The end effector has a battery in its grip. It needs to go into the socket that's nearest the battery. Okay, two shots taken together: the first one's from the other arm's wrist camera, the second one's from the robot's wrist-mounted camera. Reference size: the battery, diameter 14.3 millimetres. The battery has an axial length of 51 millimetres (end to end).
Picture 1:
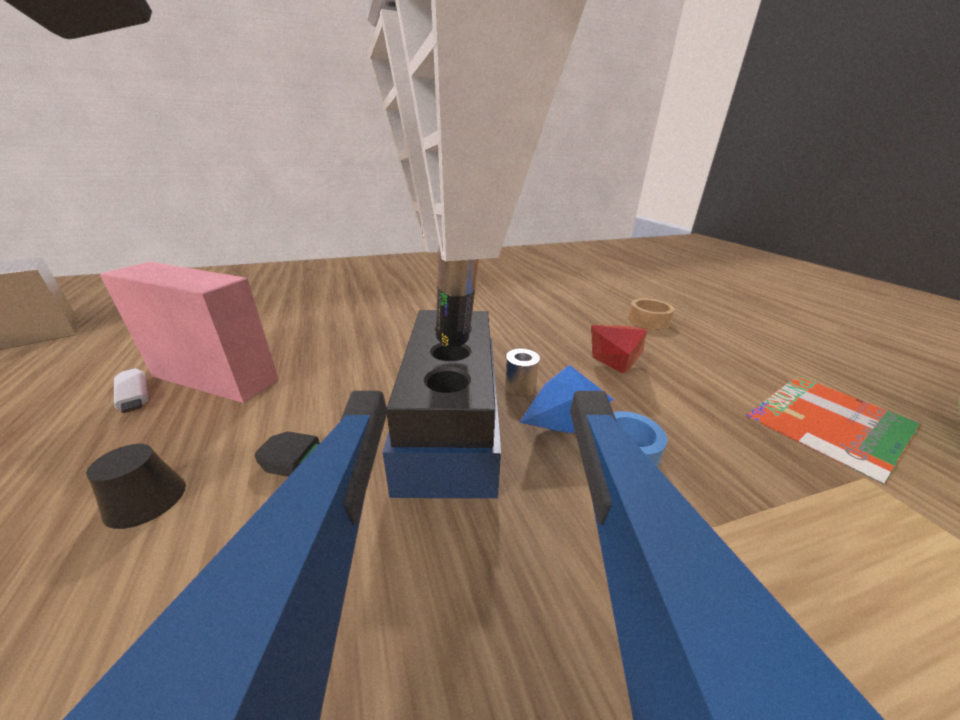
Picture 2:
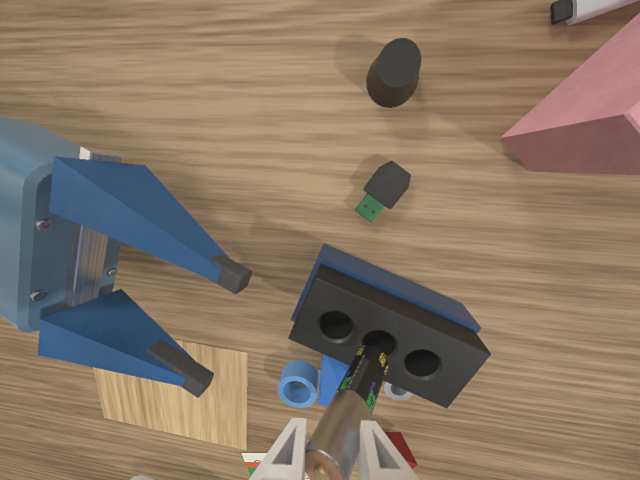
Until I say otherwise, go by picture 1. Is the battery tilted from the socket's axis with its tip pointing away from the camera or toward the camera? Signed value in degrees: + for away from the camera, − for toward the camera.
19
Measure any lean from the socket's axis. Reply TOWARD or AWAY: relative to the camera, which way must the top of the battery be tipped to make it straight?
AWAY
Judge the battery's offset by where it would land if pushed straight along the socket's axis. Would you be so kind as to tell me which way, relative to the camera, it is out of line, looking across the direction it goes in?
Toward the camera
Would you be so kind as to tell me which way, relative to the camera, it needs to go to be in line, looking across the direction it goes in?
Away from the camera
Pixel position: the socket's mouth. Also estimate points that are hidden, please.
[450, 351]
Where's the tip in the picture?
[452, 335]
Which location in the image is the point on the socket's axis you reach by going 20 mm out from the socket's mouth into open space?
[449, 309]
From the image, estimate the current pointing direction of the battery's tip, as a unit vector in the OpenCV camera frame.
[-0.12, 0.64, 0.76]
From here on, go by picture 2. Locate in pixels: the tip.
[372, 359]
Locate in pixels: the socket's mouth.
[378, 346]
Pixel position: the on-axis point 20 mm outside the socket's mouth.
[383, 379]
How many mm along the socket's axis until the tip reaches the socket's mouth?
9.6 mm
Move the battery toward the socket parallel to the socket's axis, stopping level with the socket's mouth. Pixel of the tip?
[371, 344]
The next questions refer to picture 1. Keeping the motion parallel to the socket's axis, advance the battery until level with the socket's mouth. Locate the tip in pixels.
[452, 354]
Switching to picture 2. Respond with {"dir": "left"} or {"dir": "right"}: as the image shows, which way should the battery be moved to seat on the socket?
{"dir": "right"}
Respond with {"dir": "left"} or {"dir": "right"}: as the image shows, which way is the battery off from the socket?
{"dir": "left"}
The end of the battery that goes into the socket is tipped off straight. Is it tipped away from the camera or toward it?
away
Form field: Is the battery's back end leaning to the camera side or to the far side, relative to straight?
The back end leans 6° to the camera side.
